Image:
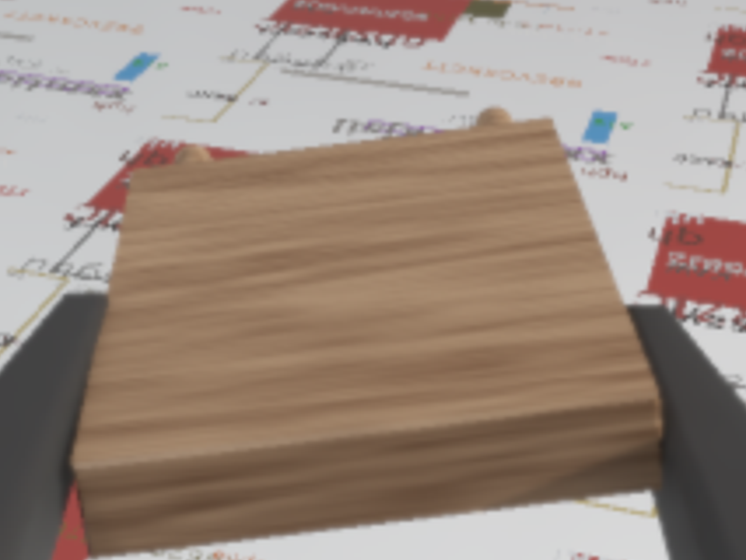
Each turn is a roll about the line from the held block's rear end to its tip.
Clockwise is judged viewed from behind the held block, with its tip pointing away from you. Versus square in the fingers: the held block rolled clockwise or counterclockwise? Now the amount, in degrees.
8° counterclockwise
